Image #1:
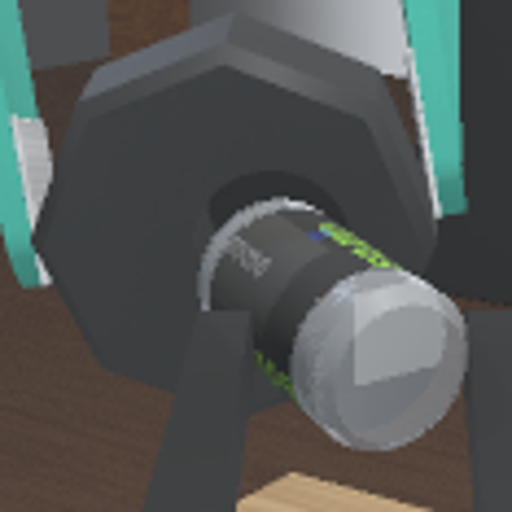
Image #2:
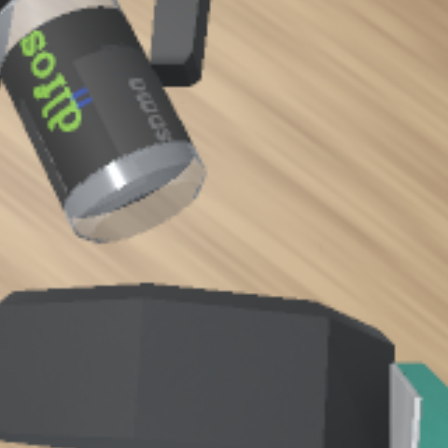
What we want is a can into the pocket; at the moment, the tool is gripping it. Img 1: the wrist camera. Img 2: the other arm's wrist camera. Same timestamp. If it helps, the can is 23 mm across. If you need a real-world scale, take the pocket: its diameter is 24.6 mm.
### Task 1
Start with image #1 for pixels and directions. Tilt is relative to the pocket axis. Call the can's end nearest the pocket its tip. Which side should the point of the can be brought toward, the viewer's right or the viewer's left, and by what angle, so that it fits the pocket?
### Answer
The viewer's right, 28°
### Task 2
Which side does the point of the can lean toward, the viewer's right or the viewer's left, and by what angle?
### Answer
The viewer's left, 28°
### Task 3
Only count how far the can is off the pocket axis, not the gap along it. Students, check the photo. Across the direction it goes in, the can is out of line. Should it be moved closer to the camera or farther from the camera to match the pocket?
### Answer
Farther
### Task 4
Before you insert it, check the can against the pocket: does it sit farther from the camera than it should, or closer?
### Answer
Closer
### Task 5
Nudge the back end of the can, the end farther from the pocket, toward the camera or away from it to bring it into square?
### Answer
Away from it
